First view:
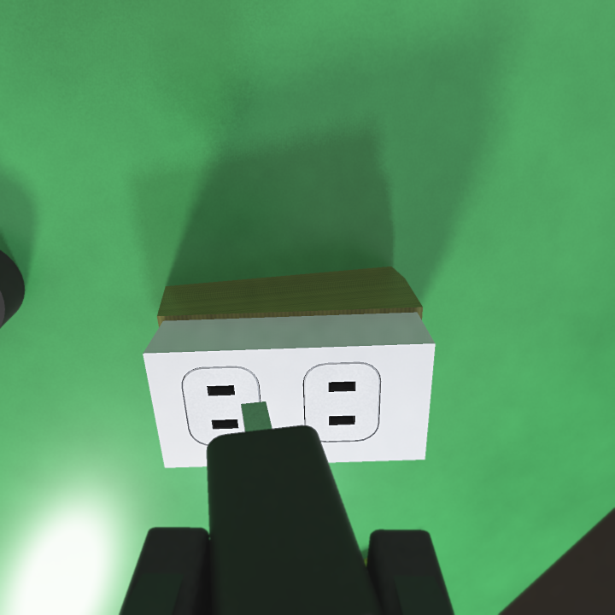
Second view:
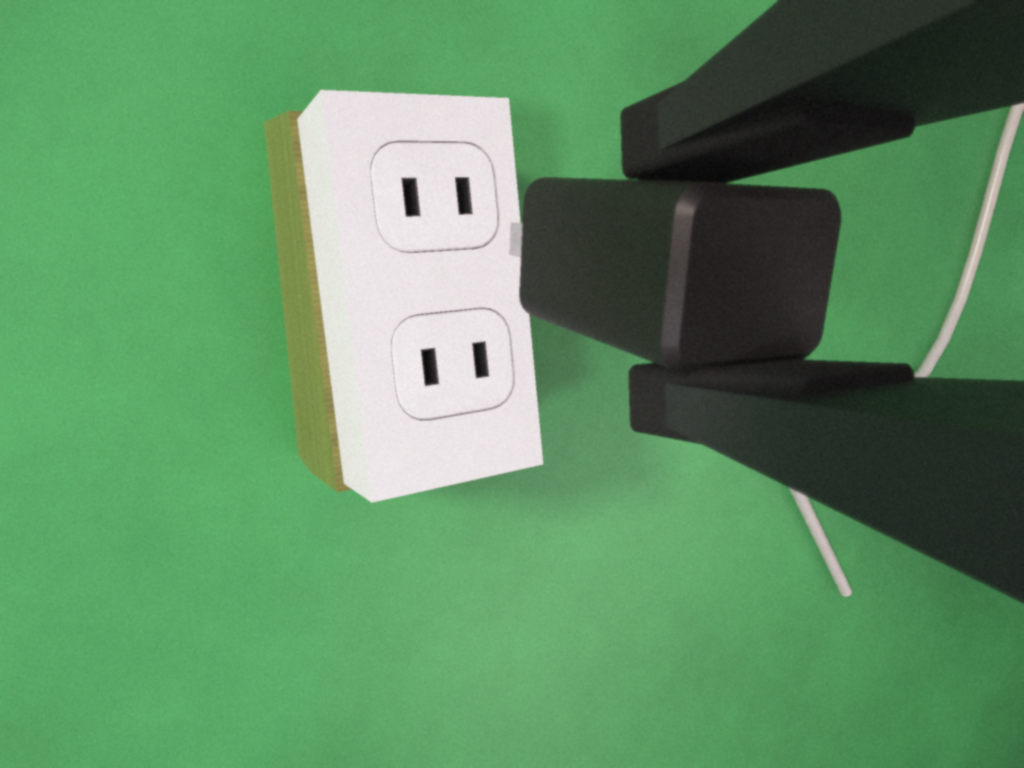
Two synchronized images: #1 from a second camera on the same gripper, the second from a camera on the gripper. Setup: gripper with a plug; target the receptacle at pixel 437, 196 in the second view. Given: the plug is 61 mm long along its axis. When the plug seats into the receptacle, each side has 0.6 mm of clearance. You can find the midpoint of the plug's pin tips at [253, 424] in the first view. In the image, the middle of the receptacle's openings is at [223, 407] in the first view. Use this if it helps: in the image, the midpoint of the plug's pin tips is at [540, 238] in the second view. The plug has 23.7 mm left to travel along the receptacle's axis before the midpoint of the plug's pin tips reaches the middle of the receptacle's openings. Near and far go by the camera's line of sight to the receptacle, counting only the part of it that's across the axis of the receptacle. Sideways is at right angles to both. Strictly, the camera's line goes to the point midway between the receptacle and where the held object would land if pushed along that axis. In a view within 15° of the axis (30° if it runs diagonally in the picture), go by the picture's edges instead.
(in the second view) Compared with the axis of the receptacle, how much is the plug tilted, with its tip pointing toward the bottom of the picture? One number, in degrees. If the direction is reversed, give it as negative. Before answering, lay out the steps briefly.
Tip at [540, 238]
50 mm back along its center line: [705, 269]
If it were straight, that would be at [716, 198]
The difference has a component of 64.0 px toward the bottom of the picture
At about 6.99 px/mm, that's 64.0 / 6.99 = 9.2 mm
Its rear end leans asin(9.2 / 50) = 11° that way, so its tip points toward the top of the picture
=> -11

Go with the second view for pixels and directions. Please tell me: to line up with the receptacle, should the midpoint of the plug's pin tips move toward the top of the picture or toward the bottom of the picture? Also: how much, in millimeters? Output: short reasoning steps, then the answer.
Tip at [540, 238], receptacle at [437, 196]
Gap along the axis ≈ 23.7 mm
Pushed straight in, it lands at [488, 250]
Its miss has a component of 67.2 px toward the bottom of the picture
Scale that way ≈ 4.52 px/mm
Offset = 67.2 / 4.52 = 14.9 mm
=> 14.9 mm up

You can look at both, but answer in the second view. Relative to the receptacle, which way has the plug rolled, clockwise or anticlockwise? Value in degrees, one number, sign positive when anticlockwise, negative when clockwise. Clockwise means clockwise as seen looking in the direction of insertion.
-3

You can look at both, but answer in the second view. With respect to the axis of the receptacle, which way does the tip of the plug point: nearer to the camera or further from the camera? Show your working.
Tip at [540, 238]
50 mm back along its center line: [705, 269]
If it were straight, that would be at [716, 198]
The difference has a component of 23.2 px nearer to the camera
At about 5.38 px/mm, that's 23.2 / 5.38 = 4.3 mm
Its rear end leans asin(4.3 / 50) = 5° that way, so its tip points further from the camera
=> Further

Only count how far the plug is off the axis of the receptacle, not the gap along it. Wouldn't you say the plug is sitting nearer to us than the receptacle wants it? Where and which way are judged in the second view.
No

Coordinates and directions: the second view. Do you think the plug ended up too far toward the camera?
No

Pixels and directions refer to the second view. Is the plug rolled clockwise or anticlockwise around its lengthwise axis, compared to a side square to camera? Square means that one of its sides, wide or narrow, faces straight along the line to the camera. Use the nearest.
Anticlockwise
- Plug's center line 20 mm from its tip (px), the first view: [264, 482]
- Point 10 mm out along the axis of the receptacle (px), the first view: [218, 427]
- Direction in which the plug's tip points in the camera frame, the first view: [-0.21, -0.42, 0.88]
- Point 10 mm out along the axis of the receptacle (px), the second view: [455, 188]
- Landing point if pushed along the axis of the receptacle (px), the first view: [260, 375]

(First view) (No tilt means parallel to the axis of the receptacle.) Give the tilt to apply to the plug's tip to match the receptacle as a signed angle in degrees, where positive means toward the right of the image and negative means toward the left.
+12°
